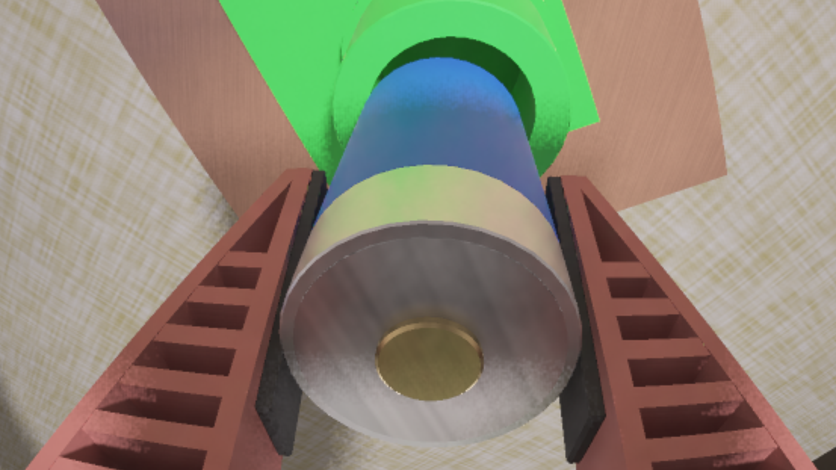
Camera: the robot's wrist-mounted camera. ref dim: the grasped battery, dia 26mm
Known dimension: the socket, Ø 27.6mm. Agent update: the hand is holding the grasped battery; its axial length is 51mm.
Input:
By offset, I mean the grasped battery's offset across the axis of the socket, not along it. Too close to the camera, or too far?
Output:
Too far.
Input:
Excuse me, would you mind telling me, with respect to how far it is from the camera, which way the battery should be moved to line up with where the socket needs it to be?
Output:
Nearer the camera
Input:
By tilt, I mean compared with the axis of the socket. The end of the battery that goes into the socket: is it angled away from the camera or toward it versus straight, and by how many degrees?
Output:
Away from the camera, 8°
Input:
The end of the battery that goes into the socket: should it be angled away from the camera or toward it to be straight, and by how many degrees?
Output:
Toward the camera, 8°
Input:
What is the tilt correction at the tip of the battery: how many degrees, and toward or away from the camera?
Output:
8° toward the camera
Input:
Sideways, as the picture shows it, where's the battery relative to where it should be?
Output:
Too far left
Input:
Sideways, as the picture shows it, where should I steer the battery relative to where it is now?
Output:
Further right
